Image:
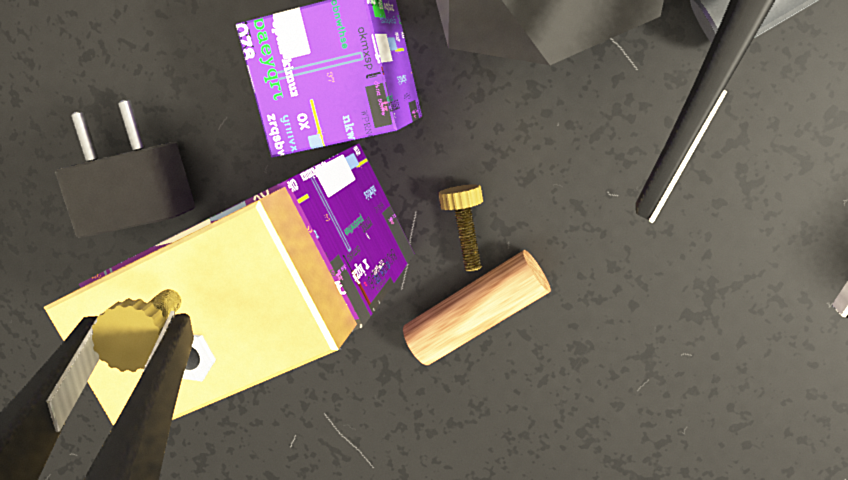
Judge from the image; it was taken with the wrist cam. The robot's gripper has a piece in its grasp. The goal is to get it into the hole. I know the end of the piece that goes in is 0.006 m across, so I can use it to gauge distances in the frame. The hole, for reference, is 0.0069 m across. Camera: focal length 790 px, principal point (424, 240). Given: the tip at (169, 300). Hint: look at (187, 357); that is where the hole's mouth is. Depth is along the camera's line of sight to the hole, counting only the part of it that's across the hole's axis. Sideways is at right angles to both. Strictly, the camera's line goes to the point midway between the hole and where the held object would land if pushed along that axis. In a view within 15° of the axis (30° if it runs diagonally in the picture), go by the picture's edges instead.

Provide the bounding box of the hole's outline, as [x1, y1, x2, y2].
[174, 344, 200, 370]

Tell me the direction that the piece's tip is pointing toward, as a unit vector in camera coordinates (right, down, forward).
[0.00, -0.21, 0.98]

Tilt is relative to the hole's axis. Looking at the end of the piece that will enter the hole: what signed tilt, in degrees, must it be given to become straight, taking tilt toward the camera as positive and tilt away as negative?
9.3°

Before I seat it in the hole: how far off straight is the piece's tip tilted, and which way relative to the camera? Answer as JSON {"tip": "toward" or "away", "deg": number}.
{"tip": "away", "deg": 9.3}

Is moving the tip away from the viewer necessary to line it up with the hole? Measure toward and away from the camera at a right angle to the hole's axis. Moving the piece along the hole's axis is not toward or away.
Yes

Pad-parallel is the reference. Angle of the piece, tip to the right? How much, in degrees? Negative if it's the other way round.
+1.4
